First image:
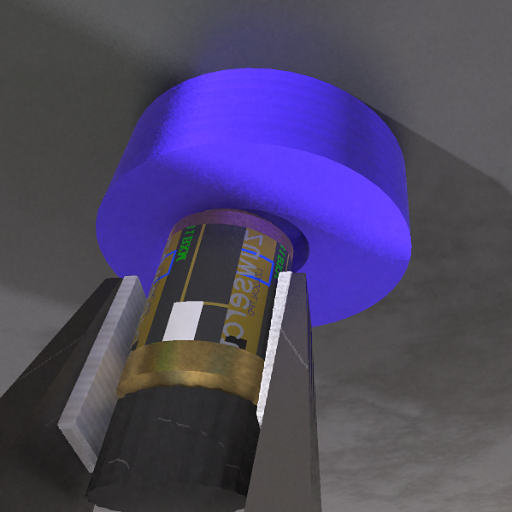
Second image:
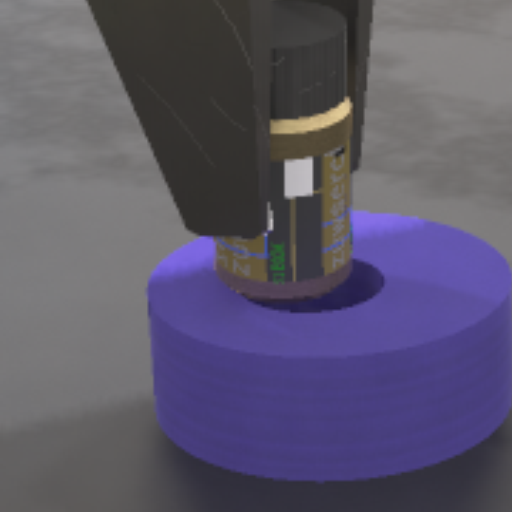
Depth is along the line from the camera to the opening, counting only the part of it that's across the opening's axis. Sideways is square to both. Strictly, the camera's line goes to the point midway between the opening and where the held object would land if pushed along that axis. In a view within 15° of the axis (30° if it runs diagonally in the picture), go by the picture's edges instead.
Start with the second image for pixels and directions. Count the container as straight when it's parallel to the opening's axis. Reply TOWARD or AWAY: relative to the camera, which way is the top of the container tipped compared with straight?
TOWARD
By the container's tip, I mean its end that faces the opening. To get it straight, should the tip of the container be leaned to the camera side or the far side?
Lean it 4° to the camera side.
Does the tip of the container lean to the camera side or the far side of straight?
It leans to the far side, by 4°.
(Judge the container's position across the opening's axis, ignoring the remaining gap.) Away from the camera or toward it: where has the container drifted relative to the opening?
Away from it
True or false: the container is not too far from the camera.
False
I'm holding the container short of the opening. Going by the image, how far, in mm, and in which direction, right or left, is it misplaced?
4.6 mm, left
